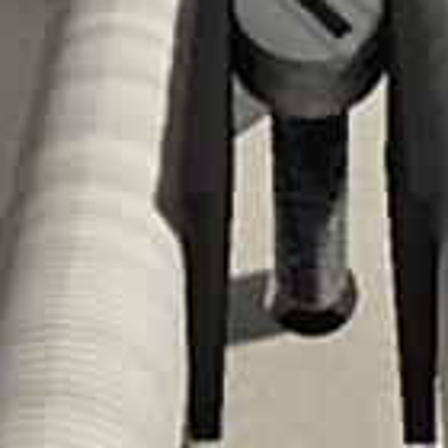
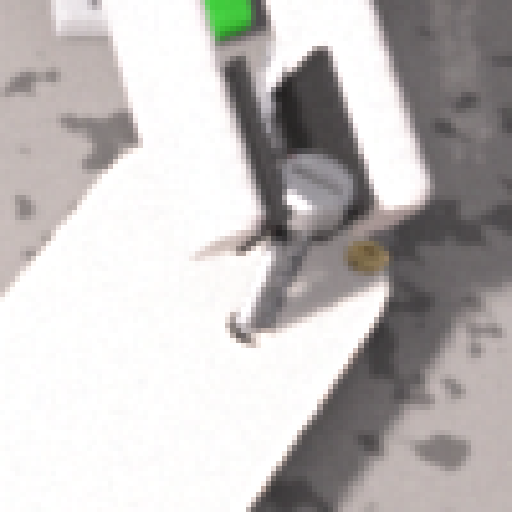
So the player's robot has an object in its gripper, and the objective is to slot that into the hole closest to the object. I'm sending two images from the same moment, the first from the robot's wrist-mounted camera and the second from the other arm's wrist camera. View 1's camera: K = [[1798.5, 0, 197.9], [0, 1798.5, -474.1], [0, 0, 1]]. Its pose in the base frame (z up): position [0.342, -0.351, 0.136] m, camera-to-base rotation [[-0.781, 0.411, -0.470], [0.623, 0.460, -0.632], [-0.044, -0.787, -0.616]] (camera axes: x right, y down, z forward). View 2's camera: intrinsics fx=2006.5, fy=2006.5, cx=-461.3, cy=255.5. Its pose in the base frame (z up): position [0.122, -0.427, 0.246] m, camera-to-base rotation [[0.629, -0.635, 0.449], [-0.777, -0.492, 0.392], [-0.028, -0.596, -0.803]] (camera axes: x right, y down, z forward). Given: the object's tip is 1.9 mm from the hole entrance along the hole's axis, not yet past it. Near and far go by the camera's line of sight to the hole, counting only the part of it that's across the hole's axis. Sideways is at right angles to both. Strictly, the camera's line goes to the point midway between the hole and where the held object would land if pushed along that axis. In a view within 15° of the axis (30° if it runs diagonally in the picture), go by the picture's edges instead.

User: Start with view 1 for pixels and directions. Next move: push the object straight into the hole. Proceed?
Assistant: Yes. It's lined up and straight, so push it straight in.
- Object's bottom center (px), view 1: [311, 277]
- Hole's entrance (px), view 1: [311, 292]
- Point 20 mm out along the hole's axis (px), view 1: [309, 122]
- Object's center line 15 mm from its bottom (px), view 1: [309, 151]
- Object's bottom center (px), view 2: [253, 320]
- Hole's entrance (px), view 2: [250, 328]
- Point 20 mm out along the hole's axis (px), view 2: [290, 239]
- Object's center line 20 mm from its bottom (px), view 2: [294, 230]
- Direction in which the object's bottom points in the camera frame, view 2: [0.03, 0.60, 0.80]
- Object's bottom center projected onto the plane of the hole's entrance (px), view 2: [250, 328]
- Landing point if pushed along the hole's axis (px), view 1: [311, 292]
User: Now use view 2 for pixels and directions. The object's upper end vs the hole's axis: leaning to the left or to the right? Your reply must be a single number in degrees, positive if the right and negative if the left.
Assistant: 0
